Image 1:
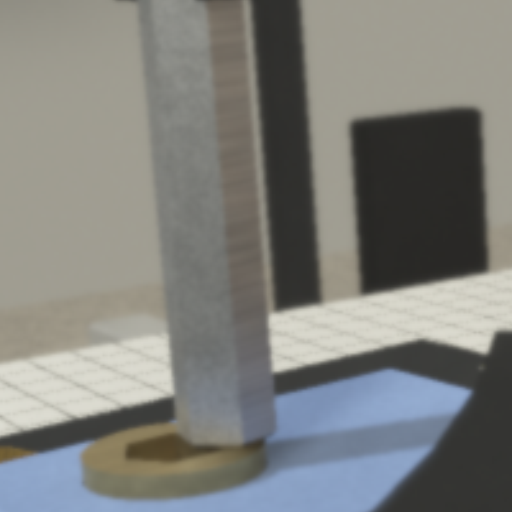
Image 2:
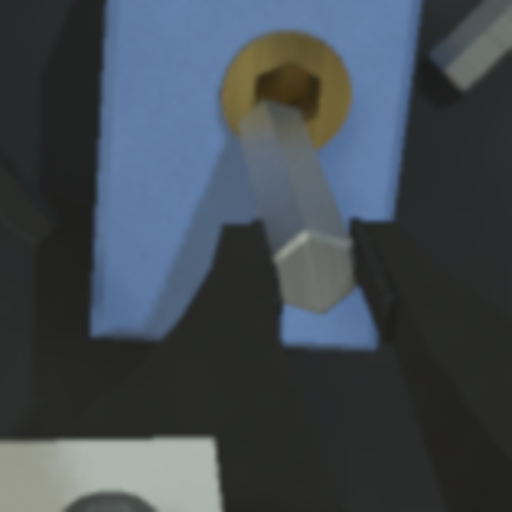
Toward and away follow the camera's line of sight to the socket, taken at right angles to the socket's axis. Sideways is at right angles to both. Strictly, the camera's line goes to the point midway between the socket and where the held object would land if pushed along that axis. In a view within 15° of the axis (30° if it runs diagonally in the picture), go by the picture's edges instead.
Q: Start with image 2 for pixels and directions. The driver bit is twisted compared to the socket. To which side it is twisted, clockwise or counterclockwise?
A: Counterclockwise
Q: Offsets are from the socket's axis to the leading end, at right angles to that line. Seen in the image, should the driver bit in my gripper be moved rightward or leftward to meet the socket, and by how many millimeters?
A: Rightward, 3.1 mm
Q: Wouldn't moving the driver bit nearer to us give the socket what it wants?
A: Yes
